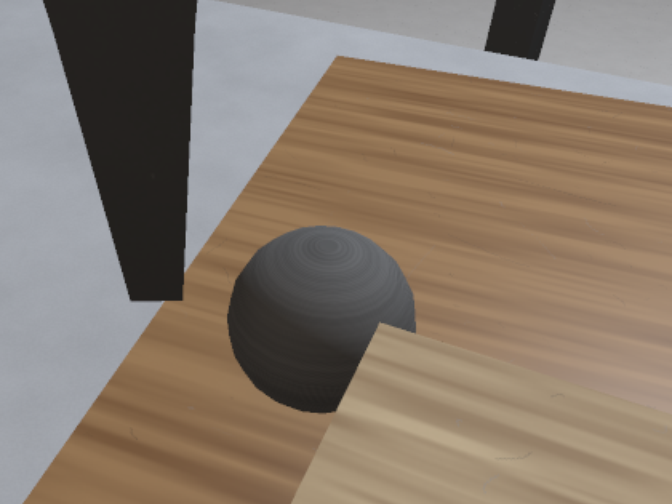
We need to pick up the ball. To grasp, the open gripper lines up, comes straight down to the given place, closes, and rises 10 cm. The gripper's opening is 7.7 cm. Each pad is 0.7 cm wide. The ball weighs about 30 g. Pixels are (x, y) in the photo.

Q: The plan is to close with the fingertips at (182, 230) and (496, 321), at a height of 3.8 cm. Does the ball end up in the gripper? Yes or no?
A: No
